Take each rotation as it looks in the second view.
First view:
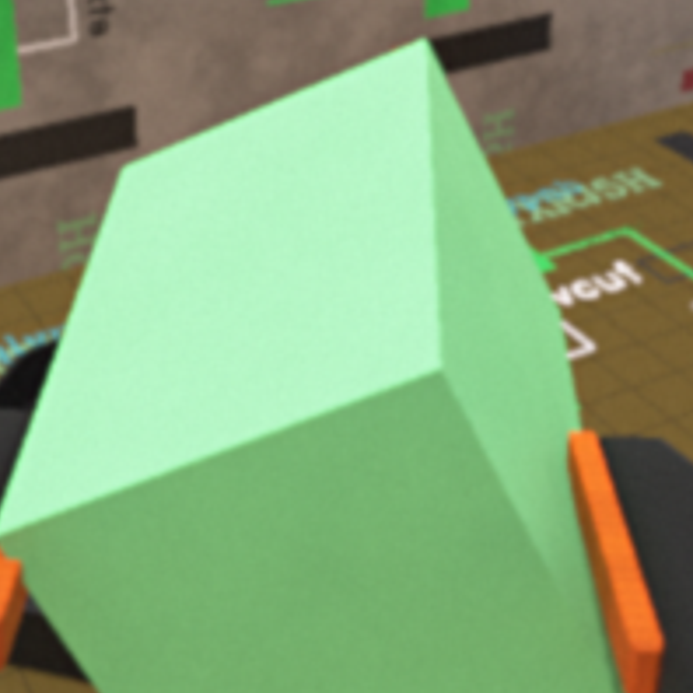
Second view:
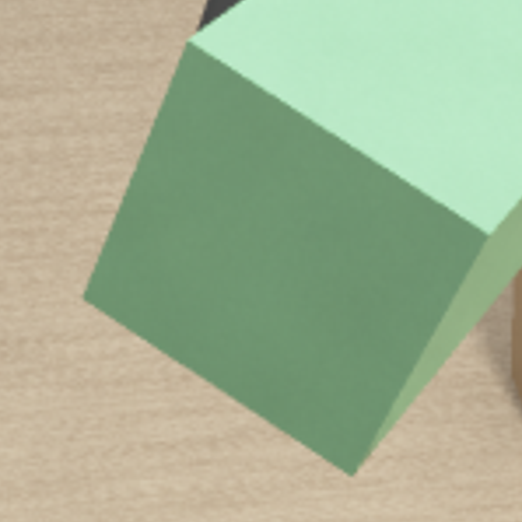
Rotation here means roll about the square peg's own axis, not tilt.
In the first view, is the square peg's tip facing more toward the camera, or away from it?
away
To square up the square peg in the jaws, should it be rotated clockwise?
no
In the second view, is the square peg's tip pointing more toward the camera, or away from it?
toward
